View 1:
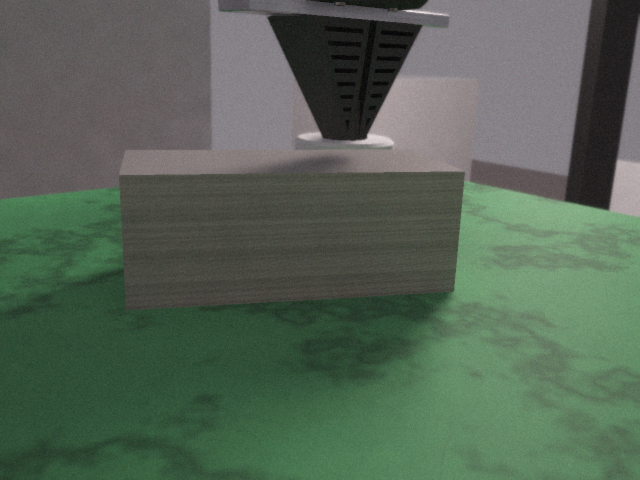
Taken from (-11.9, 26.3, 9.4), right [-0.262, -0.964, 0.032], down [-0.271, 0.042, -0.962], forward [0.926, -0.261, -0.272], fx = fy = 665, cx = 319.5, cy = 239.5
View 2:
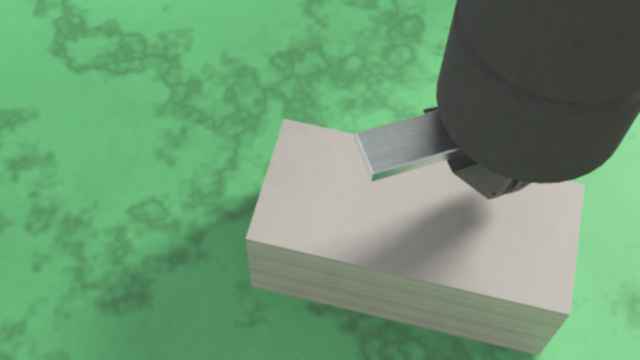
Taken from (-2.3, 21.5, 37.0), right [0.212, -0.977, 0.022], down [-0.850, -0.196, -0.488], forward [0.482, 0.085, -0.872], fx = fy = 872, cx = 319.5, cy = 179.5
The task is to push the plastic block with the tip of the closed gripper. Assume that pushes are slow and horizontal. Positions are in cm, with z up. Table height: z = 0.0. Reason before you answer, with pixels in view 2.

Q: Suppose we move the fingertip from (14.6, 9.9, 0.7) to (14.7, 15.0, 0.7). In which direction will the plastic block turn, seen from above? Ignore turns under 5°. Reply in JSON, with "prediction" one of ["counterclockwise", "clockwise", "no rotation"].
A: Center of mass: (411, 237)
Path: (636, 307) to (522, 281)
The line of the push goes through the center of mass.
That leaves almost no lever to turn it.
Answer: {"prediction": "no rotation"}
